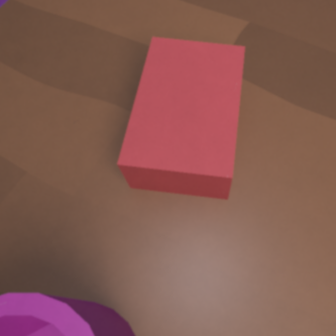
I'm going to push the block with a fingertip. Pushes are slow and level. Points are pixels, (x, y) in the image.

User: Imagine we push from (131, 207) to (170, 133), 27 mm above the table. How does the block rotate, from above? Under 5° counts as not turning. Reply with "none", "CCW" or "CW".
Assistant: none

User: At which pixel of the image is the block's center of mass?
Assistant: (188, 115)

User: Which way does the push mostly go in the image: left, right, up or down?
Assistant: up
